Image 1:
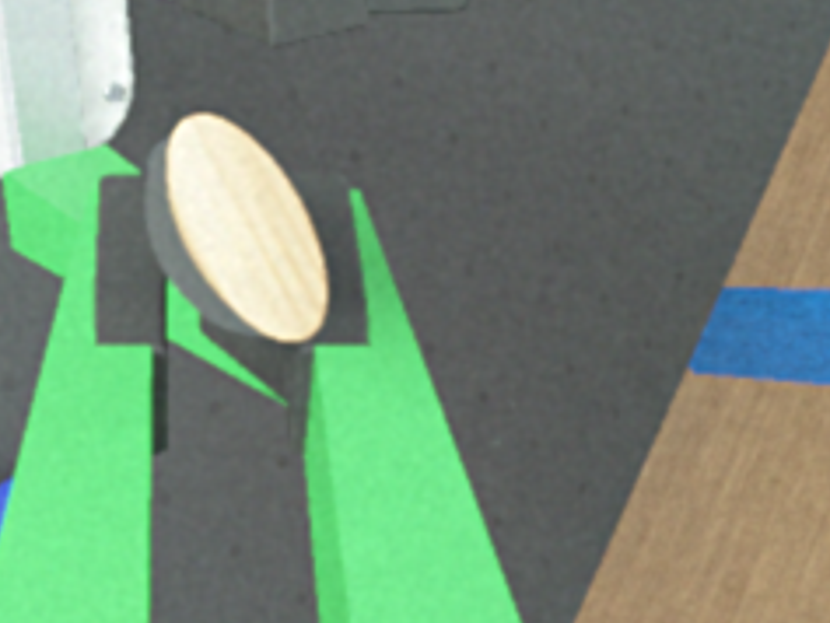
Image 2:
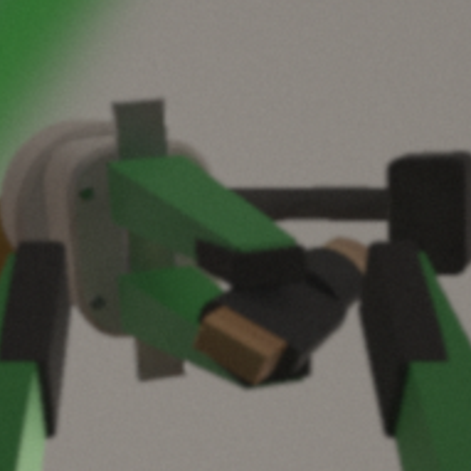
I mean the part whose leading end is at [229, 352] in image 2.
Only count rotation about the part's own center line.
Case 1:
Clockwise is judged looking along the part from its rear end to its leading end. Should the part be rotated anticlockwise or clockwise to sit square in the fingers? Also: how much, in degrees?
29 deg clockwise
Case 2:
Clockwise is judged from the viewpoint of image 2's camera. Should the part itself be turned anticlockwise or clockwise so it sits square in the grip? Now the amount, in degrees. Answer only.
29 deg anticlockwise
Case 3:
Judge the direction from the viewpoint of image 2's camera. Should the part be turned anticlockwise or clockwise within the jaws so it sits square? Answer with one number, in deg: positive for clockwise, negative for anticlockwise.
-29
